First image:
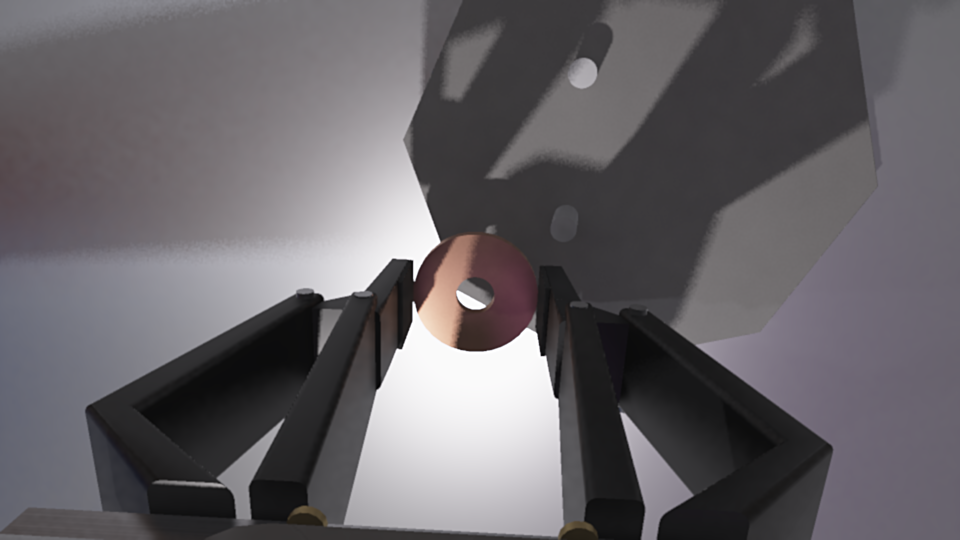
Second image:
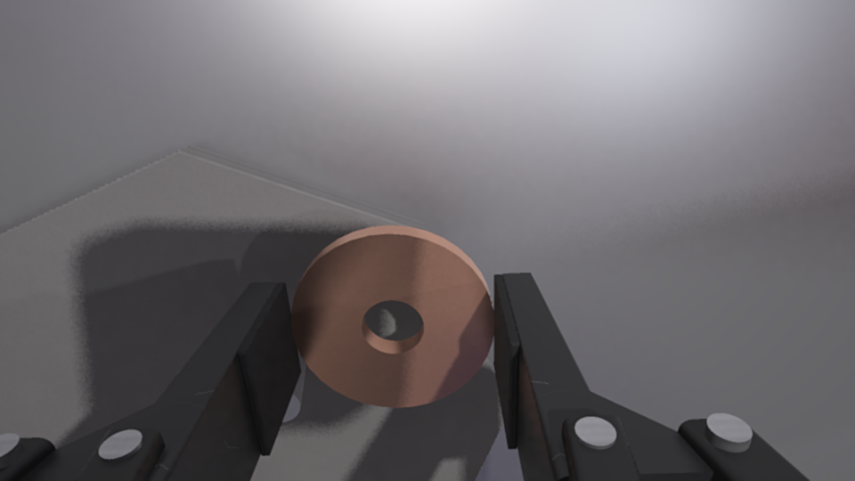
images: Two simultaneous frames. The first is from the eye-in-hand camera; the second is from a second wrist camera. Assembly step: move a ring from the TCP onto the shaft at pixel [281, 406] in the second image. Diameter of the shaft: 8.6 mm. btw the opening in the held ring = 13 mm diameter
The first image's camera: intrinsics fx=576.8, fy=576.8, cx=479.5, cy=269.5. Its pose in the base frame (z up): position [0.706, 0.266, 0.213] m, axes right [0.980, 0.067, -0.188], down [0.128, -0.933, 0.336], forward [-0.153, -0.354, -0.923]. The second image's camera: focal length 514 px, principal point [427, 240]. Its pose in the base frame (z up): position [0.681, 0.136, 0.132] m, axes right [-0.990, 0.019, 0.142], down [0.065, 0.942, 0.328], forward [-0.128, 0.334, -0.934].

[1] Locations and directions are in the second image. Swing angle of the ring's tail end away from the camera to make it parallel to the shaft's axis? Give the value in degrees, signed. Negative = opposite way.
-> -5

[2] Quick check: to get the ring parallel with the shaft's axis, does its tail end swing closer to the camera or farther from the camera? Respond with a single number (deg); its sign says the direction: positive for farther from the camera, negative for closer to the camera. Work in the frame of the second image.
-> -5

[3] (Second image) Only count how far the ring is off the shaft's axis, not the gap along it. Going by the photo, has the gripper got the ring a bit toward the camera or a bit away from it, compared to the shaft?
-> A bit toward the camera, 27 mm.

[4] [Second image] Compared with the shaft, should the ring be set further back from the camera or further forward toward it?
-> Further back

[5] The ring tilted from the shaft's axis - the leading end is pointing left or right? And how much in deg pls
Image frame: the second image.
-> Right, 8 degrees

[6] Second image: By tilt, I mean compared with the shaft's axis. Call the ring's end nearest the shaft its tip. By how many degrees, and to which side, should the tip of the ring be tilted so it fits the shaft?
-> 8° to the left

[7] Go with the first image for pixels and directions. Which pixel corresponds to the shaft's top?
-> [563, 229]

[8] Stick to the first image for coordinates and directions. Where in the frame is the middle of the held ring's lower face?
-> [475, 291]

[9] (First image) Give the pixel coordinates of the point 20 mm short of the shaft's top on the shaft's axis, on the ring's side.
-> [559, 247]

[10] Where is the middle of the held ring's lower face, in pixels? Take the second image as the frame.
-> [394, 315]

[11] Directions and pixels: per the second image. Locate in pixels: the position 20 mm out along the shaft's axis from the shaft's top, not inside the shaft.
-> [268, 470]

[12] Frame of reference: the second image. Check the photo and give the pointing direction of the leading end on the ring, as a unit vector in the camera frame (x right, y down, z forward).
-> [0.01, -0.40, 0.92]

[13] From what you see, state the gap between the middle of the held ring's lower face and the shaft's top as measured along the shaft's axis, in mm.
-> 5 mm

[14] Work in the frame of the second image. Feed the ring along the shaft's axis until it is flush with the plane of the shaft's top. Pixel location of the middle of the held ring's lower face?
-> [392, 304]

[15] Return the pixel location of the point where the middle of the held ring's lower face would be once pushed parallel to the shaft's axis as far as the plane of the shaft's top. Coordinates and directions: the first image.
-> [478, 285]

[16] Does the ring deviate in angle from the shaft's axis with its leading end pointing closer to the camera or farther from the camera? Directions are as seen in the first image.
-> Farther

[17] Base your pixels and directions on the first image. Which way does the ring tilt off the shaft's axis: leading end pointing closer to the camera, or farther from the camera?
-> Farther
